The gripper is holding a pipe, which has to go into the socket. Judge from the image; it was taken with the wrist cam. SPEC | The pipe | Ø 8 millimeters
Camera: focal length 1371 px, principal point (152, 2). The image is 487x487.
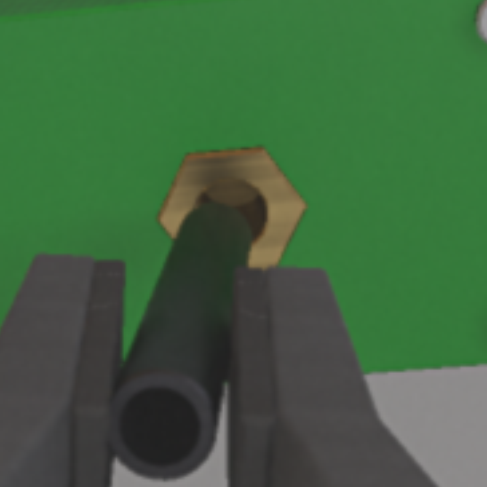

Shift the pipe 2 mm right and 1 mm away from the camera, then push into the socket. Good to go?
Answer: Not yet. Swing the pipe's rear end 3° right and 8° away from the camera, pivoting on its leading end. Then make that move, and slide it straight in.
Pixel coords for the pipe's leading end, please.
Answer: (214, 239)
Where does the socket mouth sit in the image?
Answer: (231, 215)
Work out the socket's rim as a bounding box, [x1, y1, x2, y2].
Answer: [195, 180, 267, 248]
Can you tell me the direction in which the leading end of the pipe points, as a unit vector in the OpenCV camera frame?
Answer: [0.12, -0.08, 0.99]
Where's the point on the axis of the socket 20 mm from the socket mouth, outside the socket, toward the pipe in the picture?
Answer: (229, 291)
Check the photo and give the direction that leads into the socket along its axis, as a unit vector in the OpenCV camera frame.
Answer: [0.07, -0.23, 0.97]
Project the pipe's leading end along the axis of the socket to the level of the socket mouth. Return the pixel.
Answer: (216, 208)
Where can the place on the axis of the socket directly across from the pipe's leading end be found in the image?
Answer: (230, 245)
